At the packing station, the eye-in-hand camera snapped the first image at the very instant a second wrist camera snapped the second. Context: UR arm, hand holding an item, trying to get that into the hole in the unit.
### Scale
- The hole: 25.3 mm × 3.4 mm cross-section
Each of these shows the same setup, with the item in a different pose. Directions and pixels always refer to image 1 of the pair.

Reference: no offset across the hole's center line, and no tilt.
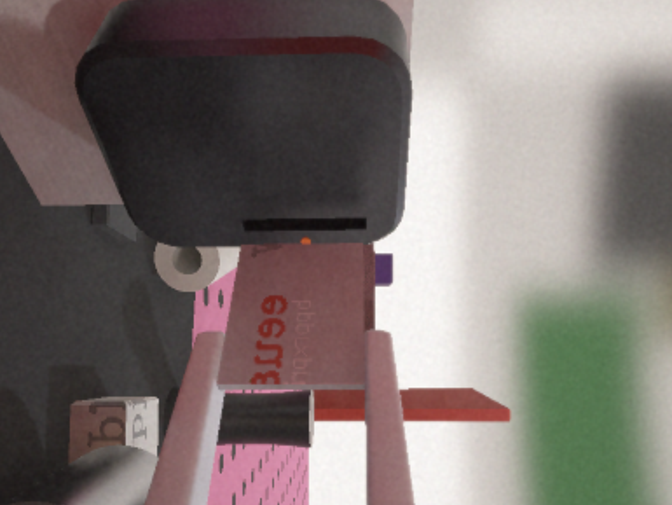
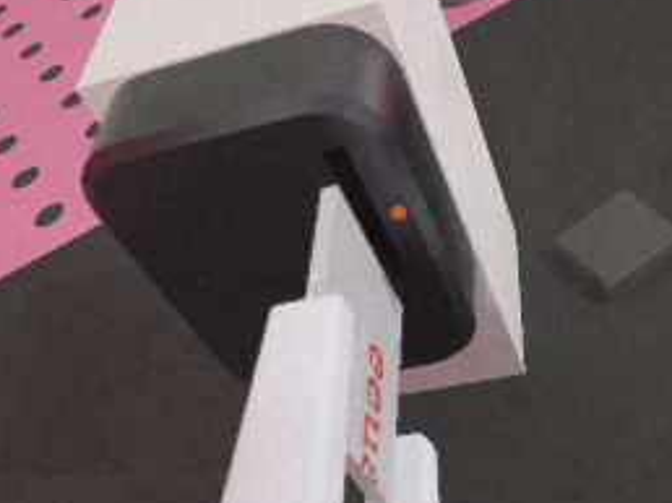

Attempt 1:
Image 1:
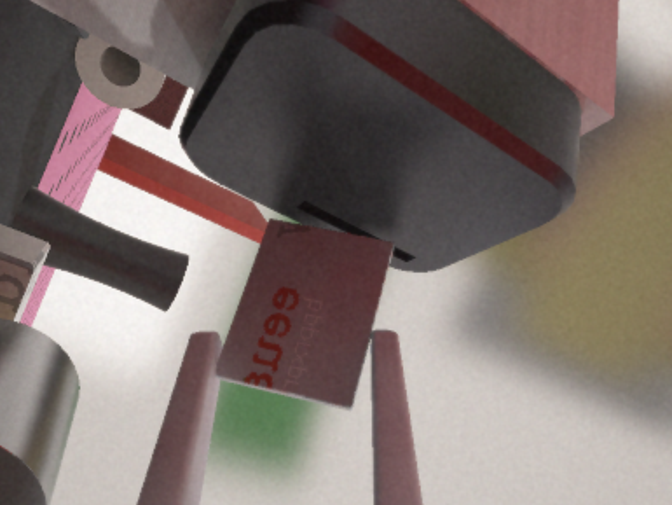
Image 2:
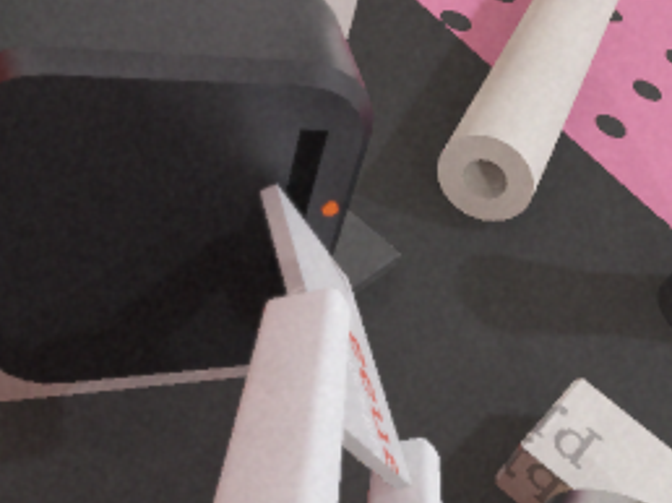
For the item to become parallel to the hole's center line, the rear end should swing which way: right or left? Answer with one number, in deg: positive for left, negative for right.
-3

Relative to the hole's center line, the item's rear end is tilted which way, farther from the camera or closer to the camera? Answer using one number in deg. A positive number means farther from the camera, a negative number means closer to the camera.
-1
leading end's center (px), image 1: (331, 232)
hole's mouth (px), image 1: (358, 233)
